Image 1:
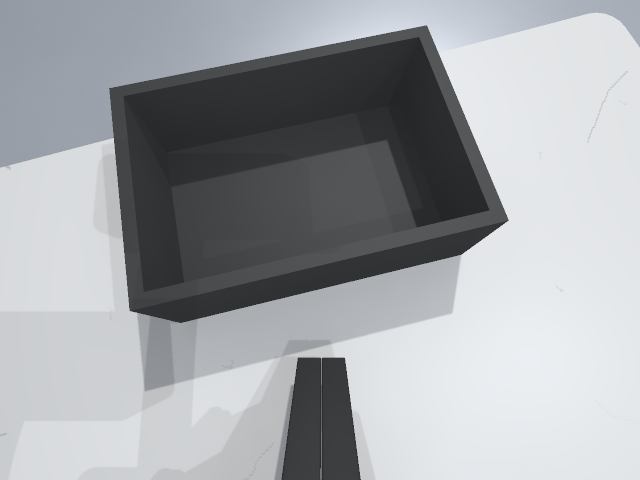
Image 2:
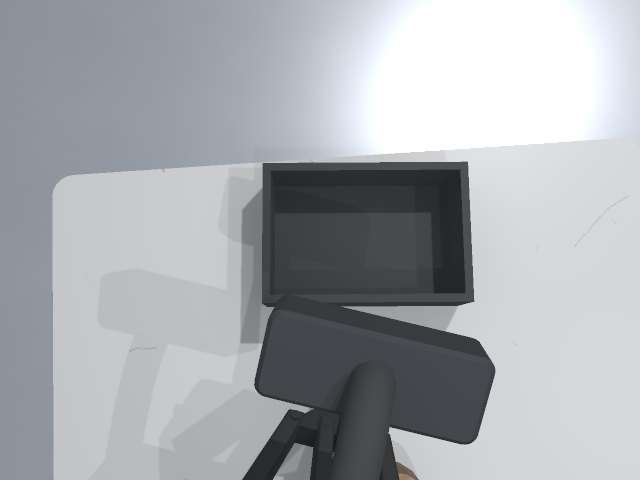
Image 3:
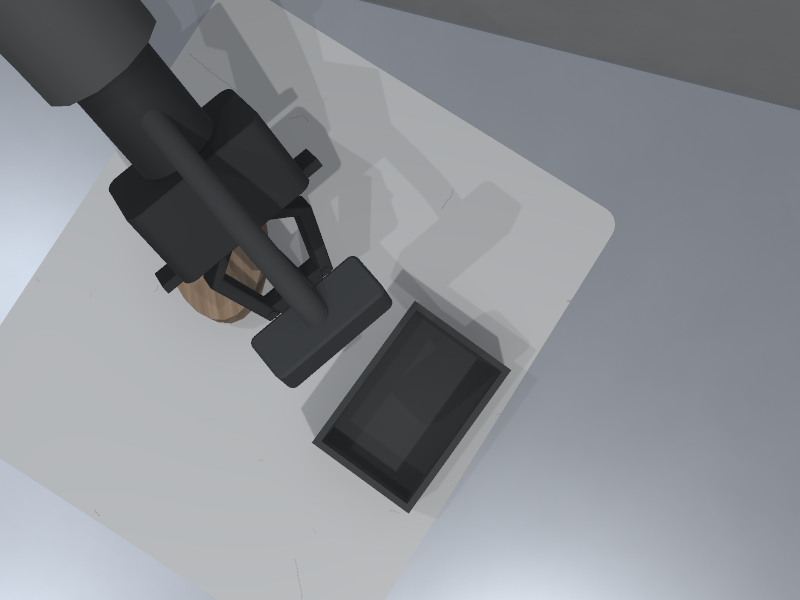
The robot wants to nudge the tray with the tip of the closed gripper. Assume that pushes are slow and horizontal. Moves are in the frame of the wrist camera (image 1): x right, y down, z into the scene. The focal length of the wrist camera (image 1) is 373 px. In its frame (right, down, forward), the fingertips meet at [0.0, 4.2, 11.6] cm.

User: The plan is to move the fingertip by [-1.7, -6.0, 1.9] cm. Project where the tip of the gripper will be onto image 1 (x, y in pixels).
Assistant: [274, 189]

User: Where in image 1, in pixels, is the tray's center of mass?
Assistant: [300, 184]

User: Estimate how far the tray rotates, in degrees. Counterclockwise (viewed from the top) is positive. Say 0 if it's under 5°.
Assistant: -22

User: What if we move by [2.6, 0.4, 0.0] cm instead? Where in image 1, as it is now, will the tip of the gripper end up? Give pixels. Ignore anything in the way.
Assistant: [403, 386]

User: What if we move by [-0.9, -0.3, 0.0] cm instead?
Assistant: [292, 362]

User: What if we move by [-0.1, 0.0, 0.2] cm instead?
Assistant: [317, 371]
